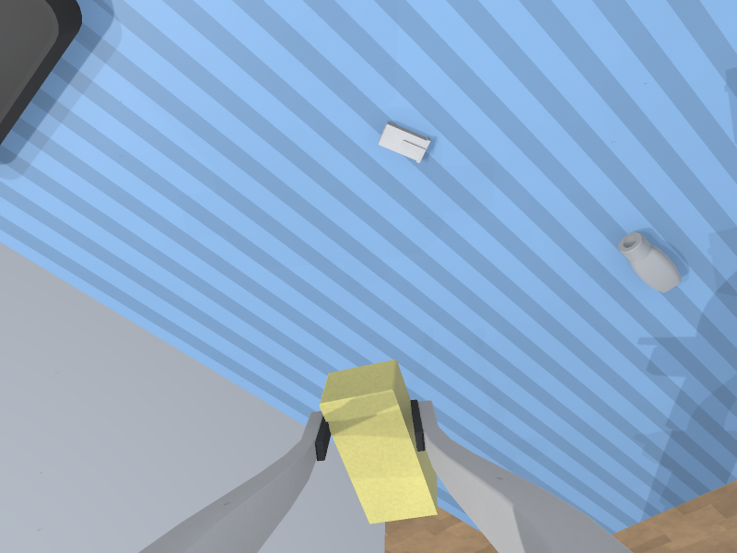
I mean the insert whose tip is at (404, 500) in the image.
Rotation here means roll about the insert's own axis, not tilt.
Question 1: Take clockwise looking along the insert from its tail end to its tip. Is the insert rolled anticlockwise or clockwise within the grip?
Clockwise
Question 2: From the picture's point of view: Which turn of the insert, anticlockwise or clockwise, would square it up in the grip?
Anticlockwise
